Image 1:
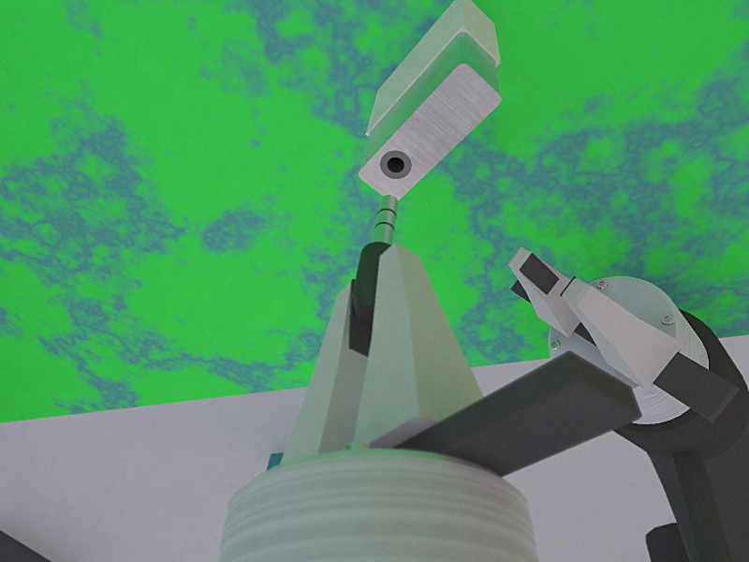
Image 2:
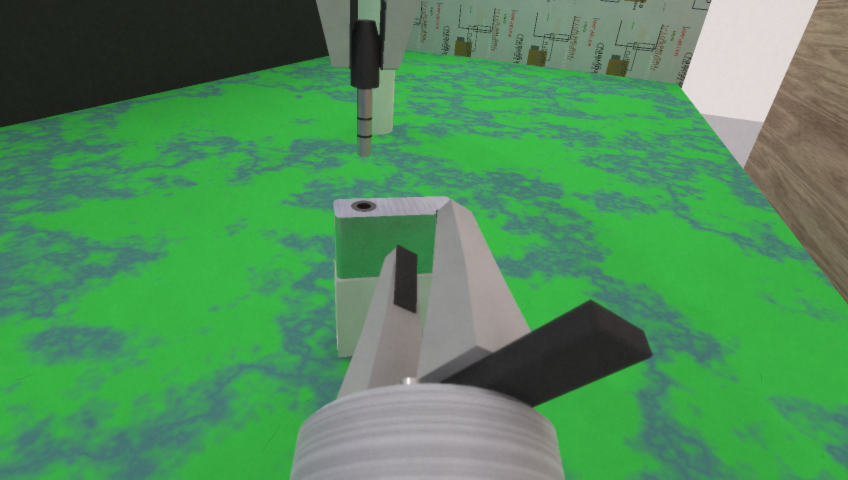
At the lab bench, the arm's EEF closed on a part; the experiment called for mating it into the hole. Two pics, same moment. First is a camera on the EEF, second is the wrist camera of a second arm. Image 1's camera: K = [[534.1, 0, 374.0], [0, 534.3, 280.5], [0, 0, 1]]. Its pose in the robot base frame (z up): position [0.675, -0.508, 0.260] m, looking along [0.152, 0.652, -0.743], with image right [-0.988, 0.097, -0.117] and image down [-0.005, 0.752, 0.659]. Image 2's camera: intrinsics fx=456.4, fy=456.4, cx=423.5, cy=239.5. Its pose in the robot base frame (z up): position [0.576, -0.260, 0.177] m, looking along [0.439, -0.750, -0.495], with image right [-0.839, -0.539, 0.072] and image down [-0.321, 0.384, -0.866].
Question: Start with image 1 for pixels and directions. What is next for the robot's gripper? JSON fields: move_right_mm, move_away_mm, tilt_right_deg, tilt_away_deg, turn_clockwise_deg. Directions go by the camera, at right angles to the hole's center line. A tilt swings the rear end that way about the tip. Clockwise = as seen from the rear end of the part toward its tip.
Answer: {"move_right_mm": 0.0, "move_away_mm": 0.0, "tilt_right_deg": 0, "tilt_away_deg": 0, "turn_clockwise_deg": 0}
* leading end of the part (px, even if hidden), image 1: [389, 201]
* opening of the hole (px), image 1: [395, 165]
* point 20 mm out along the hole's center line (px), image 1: [390, 194]
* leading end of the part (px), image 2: [364, 155]
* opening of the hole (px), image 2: [363, 206]
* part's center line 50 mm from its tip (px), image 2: [365, 31]
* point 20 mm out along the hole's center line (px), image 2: [364, 165]
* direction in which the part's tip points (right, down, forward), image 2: [-0.07, 0.86, 0.50]
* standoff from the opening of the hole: 24 mm
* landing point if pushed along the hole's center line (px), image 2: [363, 206]
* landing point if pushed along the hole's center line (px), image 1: [395, 165]
